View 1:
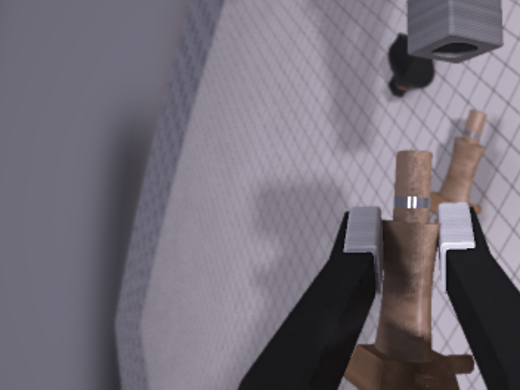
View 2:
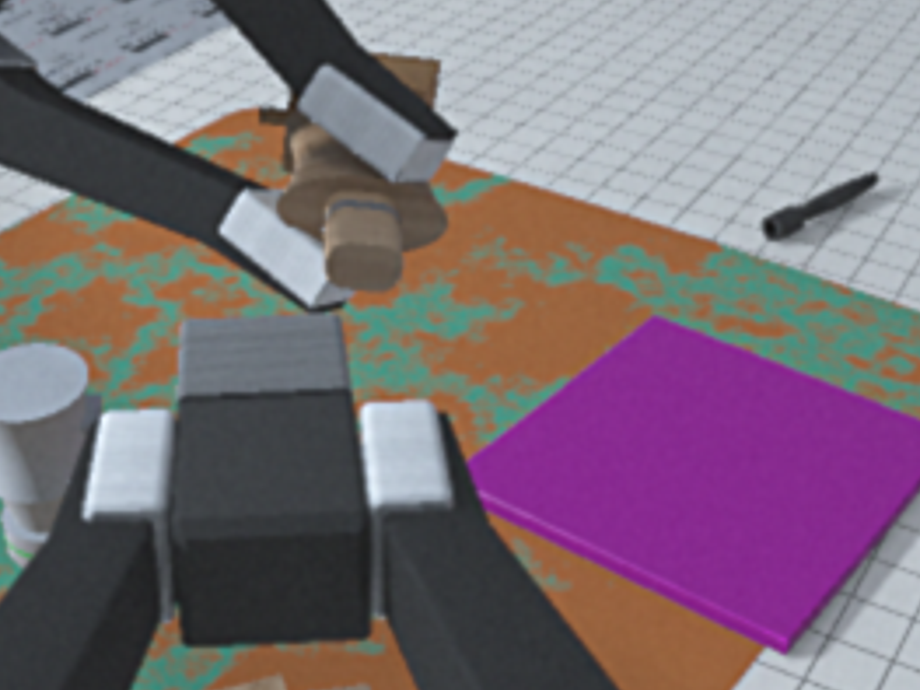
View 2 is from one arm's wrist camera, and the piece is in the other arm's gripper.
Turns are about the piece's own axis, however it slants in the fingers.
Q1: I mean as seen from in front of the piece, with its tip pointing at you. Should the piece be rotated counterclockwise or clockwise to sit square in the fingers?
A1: Clockwise

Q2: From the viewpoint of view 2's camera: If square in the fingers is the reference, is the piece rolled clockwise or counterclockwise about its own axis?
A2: Counterclockwise

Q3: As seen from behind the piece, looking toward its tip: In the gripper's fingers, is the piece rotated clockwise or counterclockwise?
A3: Clockwise

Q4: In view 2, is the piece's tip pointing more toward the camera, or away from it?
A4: Toward
